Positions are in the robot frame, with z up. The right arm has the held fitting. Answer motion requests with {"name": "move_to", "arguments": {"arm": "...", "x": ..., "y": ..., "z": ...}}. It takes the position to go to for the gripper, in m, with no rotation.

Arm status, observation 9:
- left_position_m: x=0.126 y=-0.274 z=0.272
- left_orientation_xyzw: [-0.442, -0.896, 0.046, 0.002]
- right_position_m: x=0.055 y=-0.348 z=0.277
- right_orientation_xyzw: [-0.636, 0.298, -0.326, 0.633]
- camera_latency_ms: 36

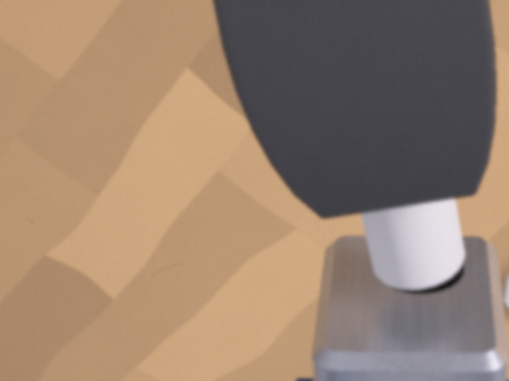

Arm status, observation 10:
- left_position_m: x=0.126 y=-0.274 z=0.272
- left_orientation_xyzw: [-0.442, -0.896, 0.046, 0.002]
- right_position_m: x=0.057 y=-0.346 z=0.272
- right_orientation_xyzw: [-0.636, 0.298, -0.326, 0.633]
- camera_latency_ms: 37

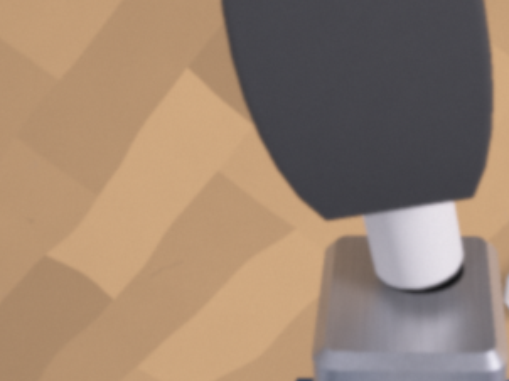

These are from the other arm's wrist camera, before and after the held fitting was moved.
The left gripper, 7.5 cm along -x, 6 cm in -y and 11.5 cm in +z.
{"name": "move_to", "arguments": {"arm": "left", "x": 0.051, "y": -0.334, "z": 0.387}}
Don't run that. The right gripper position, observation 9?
x=0.055 y=-0.348 z=0.277
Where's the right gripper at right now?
x=0.057 y=-0.346 z=0.272
